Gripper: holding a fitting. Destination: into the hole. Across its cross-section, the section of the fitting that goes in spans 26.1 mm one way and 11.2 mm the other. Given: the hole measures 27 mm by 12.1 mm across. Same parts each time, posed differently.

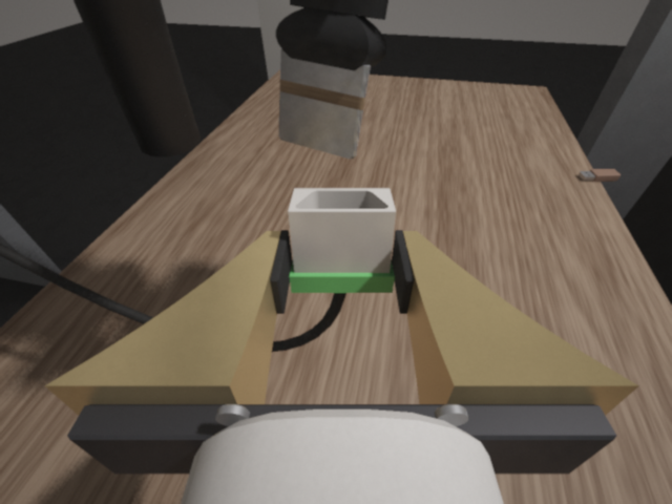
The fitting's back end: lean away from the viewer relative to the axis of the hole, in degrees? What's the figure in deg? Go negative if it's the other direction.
1
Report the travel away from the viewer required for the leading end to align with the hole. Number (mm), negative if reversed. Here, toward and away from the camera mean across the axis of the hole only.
-14.6
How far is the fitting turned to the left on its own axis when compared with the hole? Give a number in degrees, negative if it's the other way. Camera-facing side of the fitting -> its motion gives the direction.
23
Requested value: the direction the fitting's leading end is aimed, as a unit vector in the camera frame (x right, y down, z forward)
[-0.13, 0.82, 0.55]
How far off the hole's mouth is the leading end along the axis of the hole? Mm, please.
11.5 mm

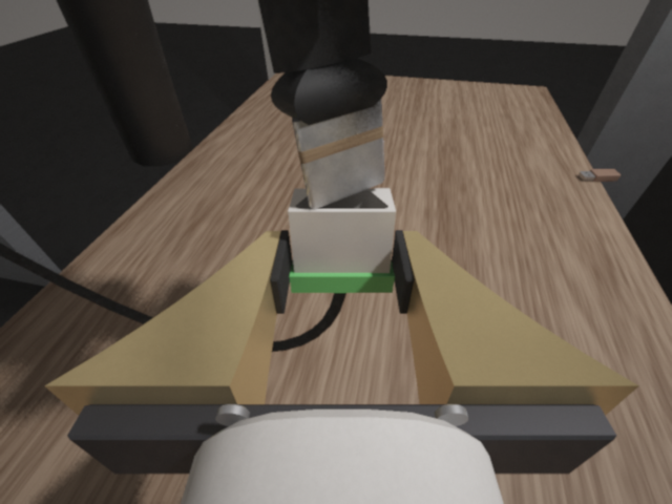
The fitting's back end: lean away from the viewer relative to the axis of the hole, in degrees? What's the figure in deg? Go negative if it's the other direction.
-2
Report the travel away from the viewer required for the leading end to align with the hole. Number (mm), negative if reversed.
-3.8
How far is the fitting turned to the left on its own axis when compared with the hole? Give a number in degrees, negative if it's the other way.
-30
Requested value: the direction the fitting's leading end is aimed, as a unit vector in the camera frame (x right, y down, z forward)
[0.12, 0.79, 0.60]
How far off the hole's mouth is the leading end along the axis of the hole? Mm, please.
1.4 mm

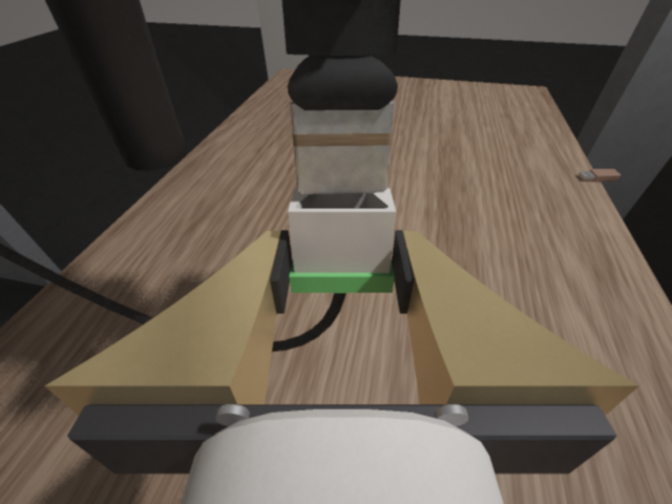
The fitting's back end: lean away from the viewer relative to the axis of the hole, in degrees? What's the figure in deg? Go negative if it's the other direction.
0
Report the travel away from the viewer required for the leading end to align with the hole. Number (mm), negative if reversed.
-3.0
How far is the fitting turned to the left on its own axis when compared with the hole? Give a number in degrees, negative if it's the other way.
-2
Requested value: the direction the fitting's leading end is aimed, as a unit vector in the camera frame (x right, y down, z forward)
[0.00, 0.82, 0.58]
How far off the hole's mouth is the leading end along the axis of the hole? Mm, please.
3.0 mm

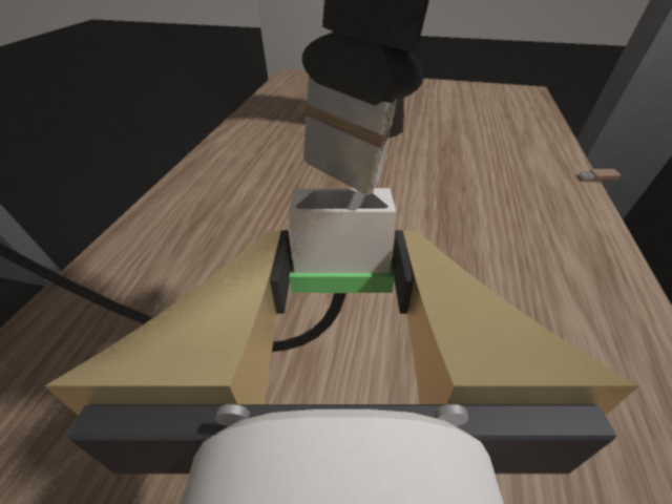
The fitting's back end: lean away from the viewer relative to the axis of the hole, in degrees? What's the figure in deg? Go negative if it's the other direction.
-4
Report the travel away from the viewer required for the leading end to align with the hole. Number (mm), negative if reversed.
-3.6
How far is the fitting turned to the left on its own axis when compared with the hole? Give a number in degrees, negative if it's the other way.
40
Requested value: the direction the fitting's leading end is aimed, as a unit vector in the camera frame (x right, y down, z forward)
[-0.13, 0.76, 0.63]
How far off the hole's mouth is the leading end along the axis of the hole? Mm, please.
6.8 mm

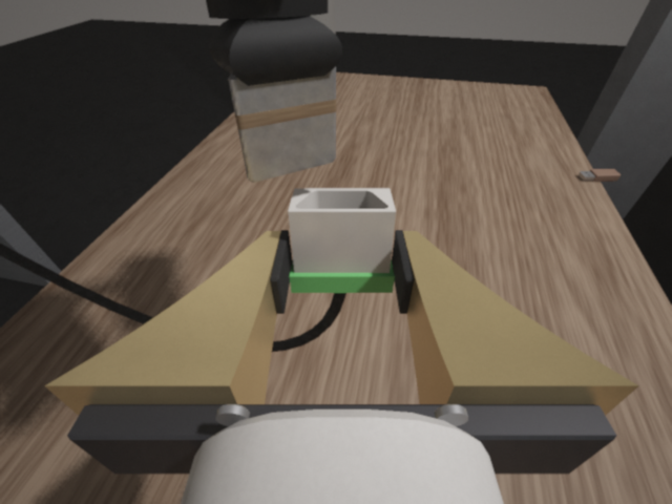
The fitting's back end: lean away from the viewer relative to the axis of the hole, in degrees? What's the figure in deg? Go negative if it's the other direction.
-5
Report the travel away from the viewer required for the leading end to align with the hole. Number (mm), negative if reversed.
-1.4
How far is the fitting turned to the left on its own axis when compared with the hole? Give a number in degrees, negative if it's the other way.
-31
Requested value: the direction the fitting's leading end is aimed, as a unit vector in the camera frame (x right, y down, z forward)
[-0.01, 0.76, 0.65]
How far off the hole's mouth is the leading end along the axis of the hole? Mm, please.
10.8 mm

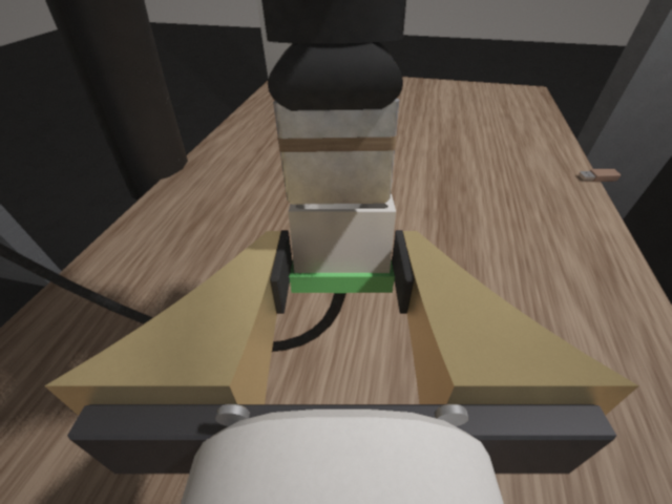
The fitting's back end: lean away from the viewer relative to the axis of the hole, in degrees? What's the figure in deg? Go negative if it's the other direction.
-5
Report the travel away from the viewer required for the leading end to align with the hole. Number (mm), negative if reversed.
10.2
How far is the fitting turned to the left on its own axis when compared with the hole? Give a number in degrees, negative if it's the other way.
0
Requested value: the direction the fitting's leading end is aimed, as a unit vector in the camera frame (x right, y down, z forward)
[0.02, 0.77, 0.64]
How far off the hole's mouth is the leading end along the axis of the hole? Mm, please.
6.9 mm

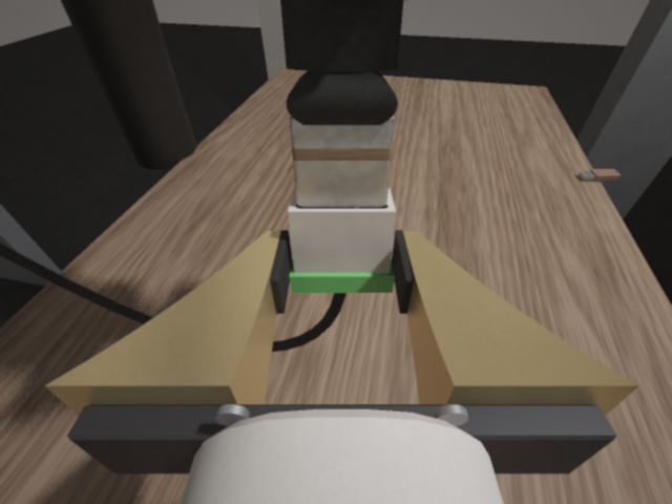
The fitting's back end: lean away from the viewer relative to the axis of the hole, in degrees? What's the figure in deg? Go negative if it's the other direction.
0
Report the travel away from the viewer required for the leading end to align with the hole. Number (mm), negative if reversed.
0.0
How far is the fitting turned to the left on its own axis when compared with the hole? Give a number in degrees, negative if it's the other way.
0
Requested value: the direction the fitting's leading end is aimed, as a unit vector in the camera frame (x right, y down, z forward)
[0.00, 0.82, 0.58]
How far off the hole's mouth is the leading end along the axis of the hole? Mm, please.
0.2 mm
